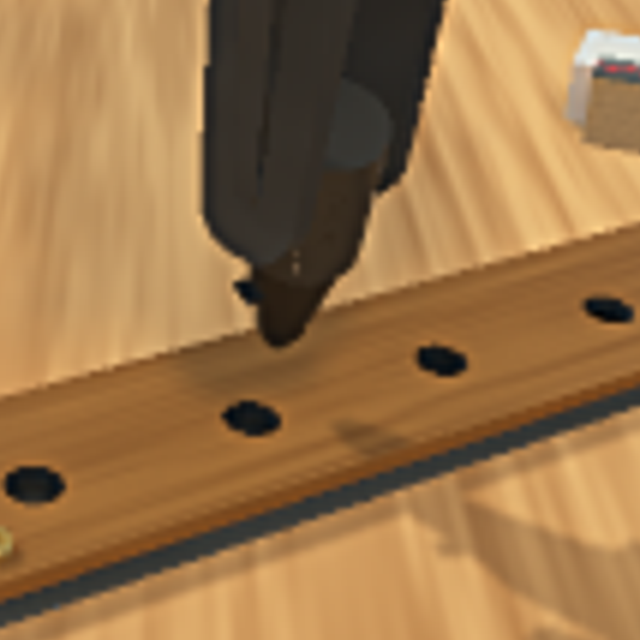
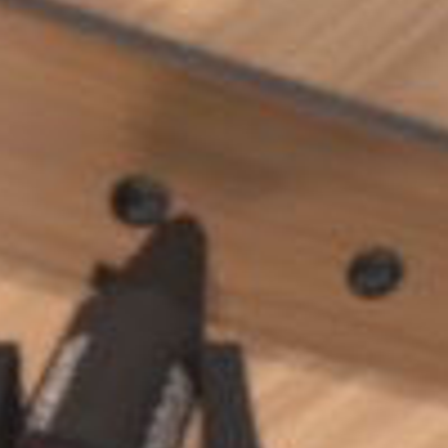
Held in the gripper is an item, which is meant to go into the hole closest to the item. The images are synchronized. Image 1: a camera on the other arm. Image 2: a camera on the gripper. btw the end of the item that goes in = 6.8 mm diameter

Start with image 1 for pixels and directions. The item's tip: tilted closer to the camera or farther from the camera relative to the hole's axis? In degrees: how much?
farther, 19°

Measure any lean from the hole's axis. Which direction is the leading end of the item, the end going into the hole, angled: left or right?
left

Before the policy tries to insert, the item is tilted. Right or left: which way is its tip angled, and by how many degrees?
Left, 3 degrees

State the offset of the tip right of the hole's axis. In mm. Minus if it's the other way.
2

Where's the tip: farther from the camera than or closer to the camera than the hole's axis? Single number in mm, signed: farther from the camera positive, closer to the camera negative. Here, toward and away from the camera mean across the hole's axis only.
6

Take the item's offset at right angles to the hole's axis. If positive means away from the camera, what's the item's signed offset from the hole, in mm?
+6 mm
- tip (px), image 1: [276, 338]
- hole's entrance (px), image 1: [251, 418]
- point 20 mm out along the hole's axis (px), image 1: [268, 290]
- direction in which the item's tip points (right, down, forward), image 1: [-0.10, 0.67, 0.74]
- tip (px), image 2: [187, 223]
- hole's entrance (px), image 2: [139, 201]
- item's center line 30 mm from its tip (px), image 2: [114, 403]
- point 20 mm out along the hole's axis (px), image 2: [137, 275]
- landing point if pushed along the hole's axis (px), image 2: [185, 191]
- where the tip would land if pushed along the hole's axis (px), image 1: [268, 396]

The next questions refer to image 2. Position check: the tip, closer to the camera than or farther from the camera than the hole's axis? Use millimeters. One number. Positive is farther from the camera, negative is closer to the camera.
-1

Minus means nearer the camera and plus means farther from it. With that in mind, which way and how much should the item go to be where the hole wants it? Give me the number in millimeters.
+1 mm
